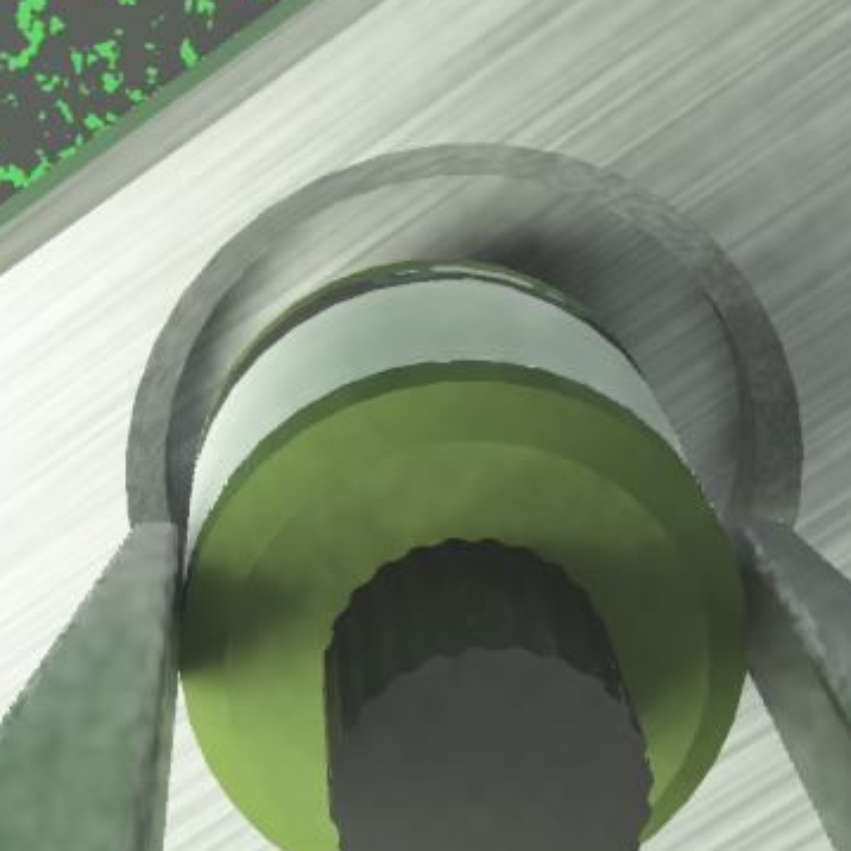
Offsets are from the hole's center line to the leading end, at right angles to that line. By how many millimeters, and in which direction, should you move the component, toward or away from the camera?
1.0 mm away from the camera
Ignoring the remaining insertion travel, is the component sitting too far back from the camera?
No.
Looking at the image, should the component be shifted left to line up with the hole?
No
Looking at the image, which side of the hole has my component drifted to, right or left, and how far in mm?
Left, 1.7 mm
